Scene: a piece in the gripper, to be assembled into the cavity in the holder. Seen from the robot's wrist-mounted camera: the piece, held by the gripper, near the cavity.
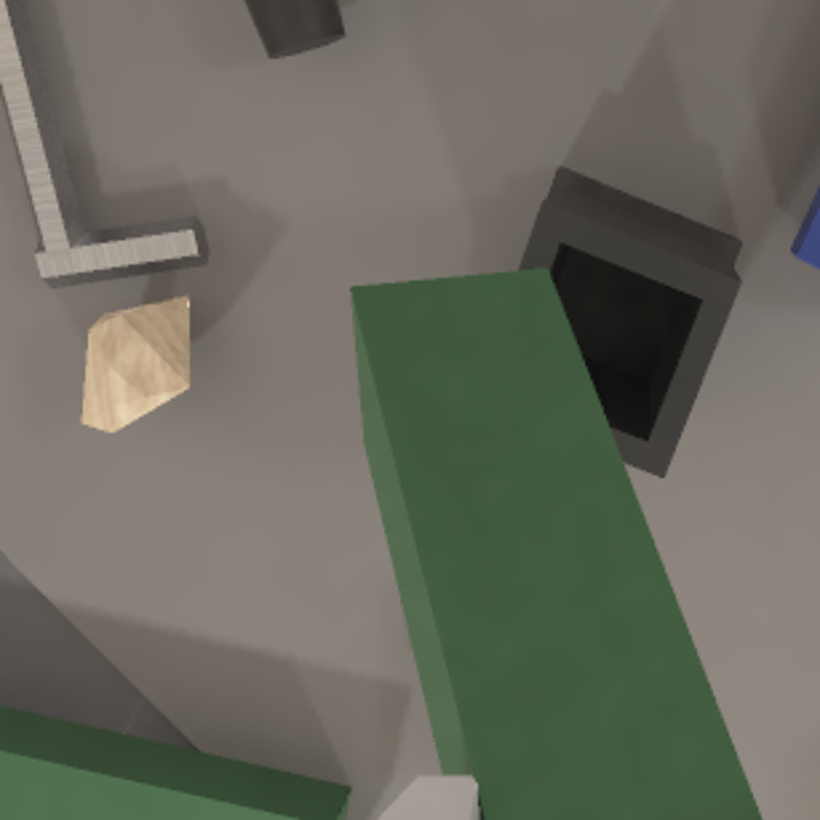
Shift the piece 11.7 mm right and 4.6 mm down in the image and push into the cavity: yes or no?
No. Swing the piece's back end 15° left and 29° up in the image, pivoting on its tip. Roll it 21° clockwise, as seen from its back end. Then make that move, and guide it straight in.
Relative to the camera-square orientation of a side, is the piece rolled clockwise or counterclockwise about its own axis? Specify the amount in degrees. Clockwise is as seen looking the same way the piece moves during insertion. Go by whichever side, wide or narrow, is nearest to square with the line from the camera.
clockwise, 13°
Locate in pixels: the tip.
(452, 357)
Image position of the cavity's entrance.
(605, 344)
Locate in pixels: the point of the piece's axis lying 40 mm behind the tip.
(556, 698)
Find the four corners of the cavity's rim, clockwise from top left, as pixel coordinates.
(560, 242), (703, 299), (647, 441), (508, 387)
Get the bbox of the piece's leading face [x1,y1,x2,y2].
[349, 266, 547, 443]
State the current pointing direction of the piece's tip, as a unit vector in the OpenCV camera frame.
[-0.26, -0.75, 0.61]
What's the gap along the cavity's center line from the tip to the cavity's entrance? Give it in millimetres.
Unclear from nearly end-on: roughly 43 to 62 mm. A look from the side would settle it.
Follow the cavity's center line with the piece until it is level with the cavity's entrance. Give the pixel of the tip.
(502, 303)
